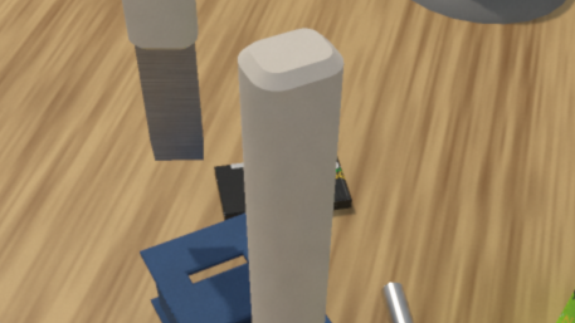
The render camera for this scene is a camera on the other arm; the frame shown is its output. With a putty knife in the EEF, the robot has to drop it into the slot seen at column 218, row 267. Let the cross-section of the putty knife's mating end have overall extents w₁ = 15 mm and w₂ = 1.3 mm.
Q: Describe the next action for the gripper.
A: Turn the putty knife 24° counterclockwise, as seen from its rear end. Shift the putty knife 7 mm right and 21 mm towards the camera. Then slide it straight in.
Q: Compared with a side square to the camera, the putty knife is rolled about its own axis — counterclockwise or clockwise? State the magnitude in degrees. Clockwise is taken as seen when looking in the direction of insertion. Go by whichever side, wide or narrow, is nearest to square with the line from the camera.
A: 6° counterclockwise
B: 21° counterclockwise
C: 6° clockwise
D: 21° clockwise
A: C
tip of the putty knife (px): (179, 159)
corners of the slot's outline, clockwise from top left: (187, 272), (242, 251), (249, 262), (193, 283)
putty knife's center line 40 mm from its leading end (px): (164, 43)
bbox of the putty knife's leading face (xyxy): [155, 158, 203, 160]
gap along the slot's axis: 25 mm
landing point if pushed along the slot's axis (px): (188, 218)
